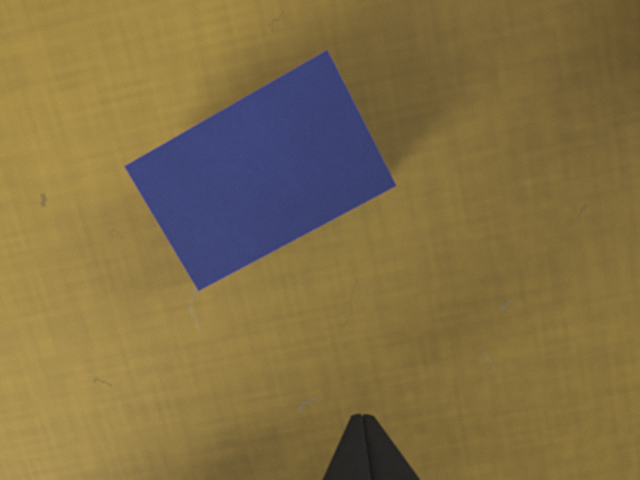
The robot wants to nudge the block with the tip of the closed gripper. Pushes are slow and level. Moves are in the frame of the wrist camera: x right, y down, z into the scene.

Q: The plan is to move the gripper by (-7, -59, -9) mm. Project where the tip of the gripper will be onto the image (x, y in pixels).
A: (336, 183)

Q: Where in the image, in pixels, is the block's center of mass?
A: (268, 175)

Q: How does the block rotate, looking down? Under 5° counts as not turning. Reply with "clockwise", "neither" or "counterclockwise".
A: counterclockwise
